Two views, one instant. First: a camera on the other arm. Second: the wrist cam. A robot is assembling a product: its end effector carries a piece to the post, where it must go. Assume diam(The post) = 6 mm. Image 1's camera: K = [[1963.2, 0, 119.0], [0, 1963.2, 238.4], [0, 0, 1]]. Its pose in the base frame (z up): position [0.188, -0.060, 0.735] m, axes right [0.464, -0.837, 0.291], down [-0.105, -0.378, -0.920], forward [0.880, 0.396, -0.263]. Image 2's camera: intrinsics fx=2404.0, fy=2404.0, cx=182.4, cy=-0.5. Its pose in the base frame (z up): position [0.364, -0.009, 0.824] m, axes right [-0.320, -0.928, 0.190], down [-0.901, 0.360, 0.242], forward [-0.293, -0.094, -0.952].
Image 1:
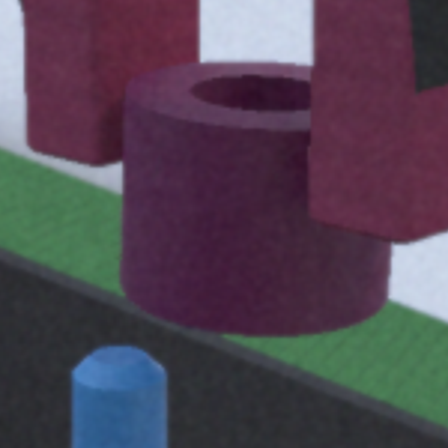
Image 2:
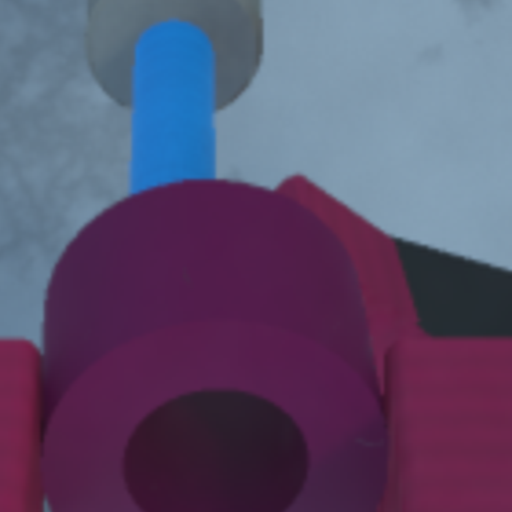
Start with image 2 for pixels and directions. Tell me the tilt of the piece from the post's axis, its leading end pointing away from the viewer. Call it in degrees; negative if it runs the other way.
0
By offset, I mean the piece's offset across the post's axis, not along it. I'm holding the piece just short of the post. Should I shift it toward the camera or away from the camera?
I should shift it away from the camera.
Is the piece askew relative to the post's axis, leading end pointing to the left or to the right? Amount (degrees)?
left, 2°
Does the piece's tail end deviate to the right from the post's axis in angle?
yes
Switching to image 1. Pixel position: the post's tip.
(119, 355)
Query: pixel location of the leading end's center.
(253, 290)
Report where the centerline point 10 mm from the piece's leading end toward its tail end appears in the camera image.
(260, 146)
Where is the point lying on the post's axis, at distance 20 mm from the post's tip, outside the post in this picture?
(118, 50)
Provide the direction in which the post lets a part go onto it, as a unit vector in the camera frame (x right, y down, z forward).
[0.00, 0.96, 0.29]
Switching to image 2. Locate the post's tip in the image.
(170, 436)
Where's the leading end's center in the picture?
(203, 312)
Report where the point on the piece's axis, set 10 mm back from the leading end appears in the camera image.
(212, 421)
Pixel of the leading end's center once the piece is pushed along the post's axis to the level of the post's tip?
(202, 287)
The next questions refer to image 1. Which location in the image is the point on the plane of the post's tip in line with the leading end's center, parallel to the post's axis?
(252, 325)
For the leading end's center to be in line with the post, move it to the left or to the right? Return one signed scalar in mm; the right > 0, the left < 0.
-8.8
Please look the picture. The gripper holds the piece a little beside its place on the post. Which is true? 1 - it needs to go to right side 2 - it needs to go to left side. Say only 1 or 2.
2
